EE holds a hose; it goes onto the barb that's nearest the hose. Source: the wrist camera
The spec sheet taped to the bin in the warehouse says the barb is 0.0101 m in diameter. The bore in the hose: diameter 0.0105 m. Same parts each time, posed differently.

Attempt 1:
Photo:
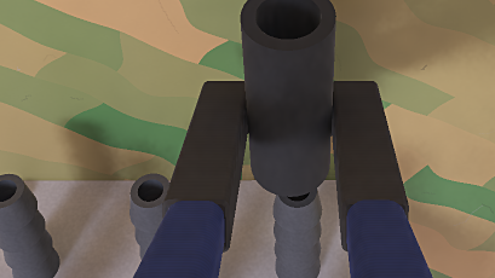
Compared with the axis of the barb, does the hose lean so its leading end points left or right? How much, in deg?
0 degrees

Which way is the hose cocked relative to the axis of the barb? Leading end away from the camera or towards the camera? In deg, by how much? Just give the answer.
0 degrees
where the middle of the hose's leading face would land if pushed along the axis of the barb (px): [290, 187]

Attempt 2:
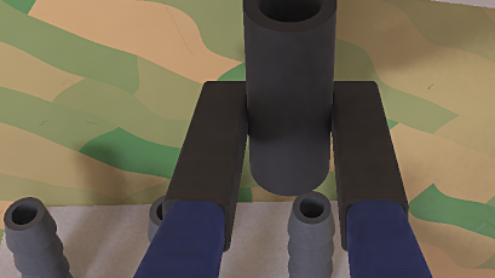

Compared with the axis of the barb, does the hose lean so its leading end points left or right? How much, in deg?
0 degrees

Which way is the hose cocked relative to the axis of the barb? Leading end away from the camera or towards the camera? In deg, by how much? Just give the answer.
towards, 3 degrees
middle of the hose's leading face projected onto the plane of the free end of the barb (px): [290, 212]

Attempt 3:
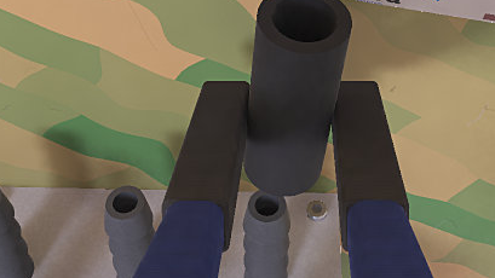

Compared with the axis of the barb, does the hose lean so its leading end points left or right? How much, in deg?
left, 4 degrees

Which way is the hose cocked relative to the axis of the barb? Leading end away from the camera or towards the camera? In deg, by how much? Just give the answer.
0 degrees
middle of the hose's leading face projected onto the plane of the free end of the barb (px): [280, 208]

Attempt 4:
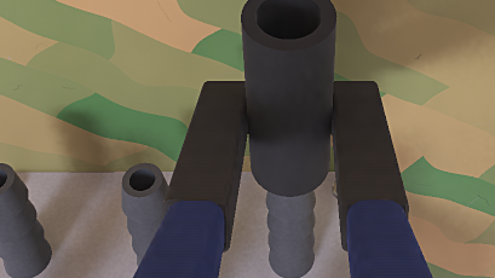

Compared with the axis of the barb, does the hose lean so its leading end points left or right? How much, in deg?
0 degrees

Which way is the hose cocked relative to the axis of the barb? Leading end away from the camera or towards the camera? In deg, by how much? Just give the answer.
0 degrees
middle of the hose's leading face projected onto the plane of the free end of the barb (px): [290, 178]

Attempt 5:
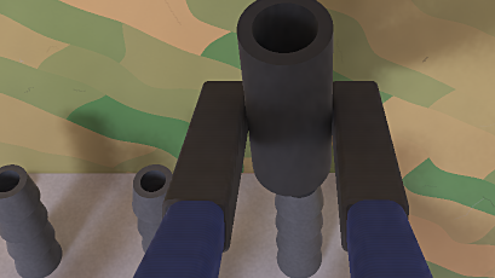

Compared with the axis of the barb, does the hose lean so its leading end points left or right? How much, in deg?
right, 1 degree

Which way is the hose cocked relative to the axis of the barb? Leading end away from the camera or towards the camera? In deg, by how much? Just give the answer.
away, 4 degrees
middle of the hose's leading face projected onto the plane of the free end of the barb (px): [292, 181]

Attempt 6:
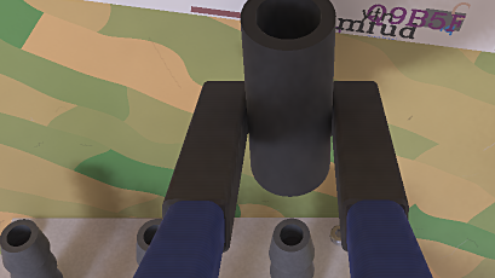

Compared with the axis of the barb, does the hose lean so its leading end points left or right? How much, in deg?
0 degrees

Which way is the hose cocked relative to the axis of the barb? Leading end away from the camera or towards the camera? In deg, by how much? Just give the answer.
0 degrees
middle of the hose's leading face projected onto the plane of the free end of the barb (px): [291, 234]

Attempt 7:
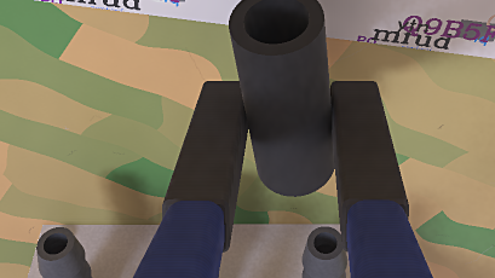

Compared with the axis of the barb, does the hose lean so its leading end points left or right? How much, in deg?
right, 4 degrees

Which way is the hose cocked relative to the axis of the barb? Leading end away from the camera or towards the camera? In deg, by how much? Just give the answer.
away, 1 degree
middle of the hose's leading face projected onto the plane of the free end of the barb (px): [296, 240]

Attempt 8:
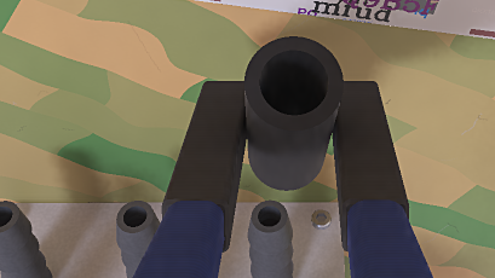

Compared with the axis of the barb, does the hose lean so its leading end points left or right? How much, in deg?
left, 2 degrees

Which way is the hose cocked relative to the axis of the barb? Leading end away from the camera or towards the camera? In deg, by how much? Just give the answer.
away, 21 degrees
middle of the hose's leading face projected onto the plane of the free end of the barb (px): [287, 215]
